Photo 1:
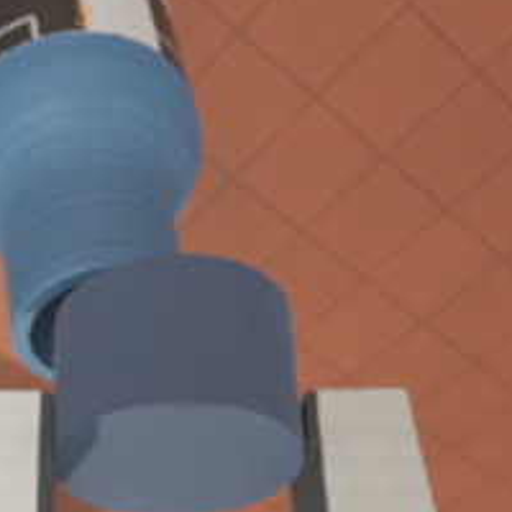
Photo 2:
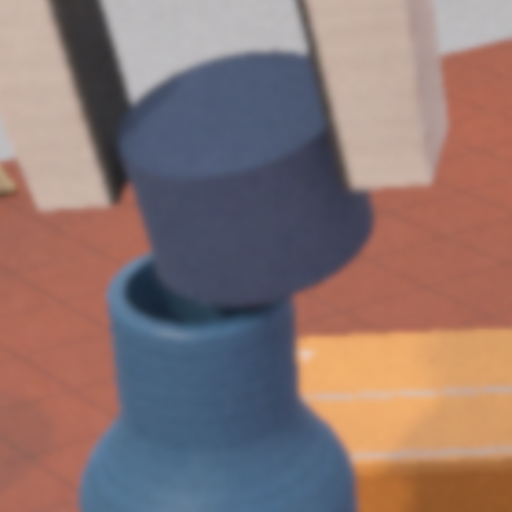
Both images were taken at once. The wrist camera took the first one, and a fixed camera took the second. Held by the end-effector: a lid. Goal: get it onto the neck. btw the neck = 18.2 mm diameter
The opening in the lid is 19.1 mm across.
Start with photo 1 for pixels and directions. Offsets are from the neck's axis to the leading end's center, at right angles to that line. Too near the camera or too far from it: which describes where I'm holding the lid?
Too near the camera.
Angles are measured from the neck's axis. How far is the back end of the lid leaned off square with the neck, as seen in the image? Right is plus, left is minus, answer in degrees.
-9°
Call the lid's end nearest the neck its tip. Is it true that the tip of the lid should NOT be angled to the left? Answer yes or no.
no
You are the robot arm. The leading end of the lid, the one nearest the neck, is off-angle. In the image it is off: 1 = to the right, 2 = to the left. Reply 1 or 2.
1
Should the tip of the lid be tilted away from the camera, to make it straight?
Yes
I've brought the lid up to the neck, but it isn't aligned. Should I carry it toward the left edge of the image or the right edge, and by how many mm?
The left edge, 6.4 mm
